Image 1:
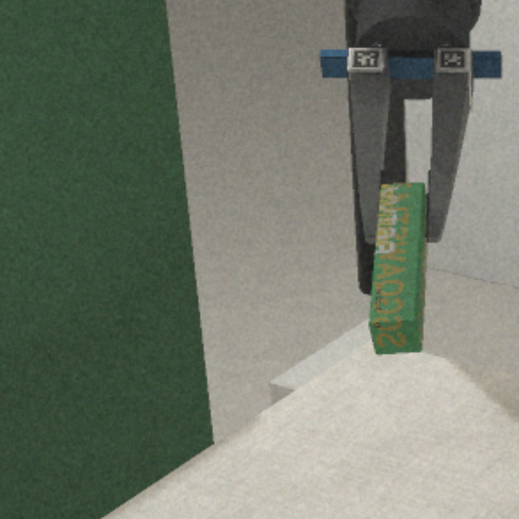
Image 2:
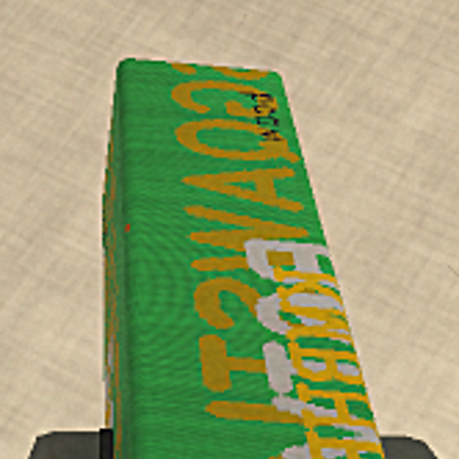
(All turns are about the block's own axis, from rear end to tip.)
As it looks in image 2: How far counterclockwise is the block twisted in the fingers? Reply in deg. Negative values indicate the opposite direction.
-4.6
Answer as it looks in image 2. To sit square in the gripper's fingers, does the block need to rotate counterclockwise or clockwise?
Counterclockwise
